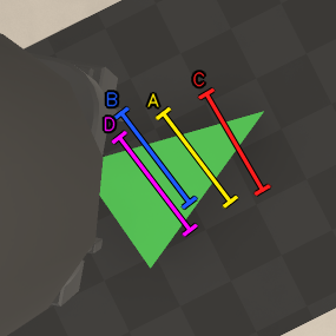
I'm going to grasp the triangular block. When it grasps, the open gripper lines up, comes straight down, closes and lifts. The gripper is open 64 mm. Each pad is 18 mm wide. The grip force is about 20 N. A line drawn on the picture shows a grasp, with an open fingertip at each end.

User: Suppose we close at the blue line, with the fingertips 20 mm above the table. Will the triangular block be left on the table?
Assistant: Yes.
